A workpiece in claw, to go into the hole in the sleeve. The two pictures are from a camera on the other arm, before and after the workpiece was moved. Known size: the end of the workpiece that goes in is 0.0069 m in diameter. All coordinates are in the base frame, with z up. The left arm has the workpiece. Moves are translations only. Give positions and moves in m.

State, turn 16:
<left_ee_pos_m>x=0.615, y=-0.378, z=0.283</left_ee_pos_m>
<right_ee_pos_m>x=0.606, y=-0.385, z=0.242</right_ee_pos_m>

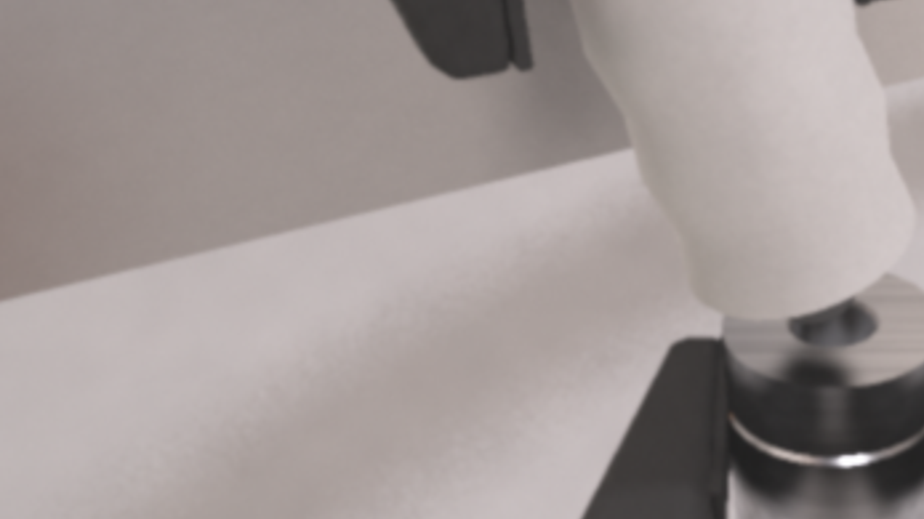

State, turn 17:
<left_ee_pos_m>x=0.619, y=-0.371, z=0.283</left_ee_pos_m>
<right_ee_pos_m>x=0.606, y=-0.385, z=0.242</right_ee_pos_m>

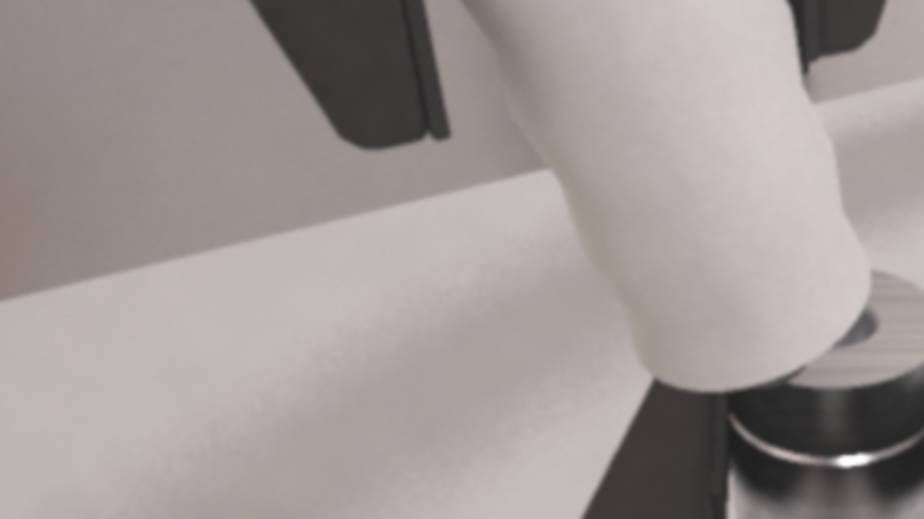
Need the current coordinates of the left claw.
x=0.619, y=-0.371, z=0.283

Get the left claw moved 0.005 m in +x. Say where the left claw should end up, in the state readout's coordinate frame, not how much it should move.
x=0.624, y=-0.371, z=0.283
